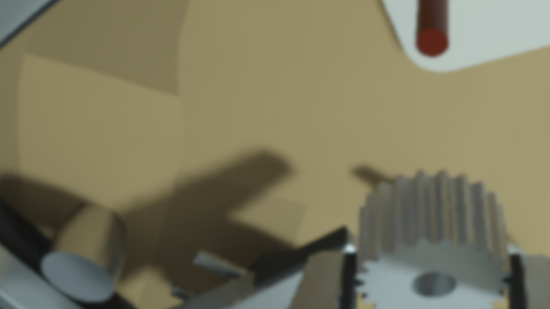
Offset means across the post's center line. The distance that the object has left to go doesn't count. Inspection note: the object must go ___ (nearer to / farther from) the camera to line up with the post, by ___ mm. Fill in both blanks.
Nearer to, 11.9 mm

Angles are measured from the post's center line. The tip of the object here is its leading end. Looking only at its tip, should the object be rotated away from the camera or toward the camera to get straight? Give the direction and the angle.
Away from the camera, 3°
